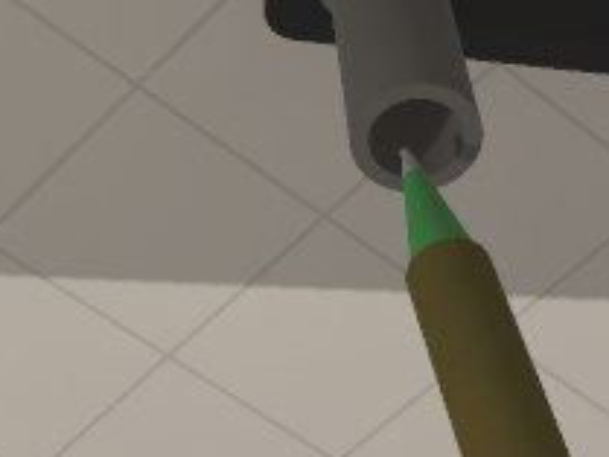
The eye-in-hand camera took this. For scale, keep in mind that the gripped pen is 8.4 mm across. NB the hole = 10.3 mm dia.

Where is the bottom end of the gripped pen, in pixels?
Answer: (404, 150)
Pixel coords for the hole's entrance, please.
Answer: (416, 138)
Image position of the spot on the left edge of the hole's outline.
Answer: (368, 147)
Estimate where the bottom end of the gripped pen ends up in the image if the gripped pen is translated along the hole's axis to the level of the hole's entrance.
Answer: (403, 143)
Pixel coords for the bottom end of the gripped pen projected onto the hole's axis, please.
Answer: (417, 145)
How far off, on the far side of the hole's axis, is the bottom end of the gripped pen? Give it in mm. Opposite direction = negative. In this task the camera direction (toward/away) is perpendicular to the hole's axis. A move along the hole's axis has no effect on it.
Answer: 0.3
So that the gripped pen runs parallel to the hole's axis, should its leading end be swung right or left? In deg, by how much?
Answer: right, 6°
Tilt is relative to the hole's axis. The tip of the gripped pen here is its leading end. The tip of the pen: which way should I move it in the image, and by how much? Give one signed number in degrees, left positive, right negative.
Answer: -6°
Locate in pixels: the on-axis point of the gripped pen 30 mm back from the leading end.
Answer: (477, 353)
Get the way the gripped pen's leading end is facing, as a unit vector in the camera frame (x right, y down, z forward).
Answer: [-0.13, -0.44, 0.89]
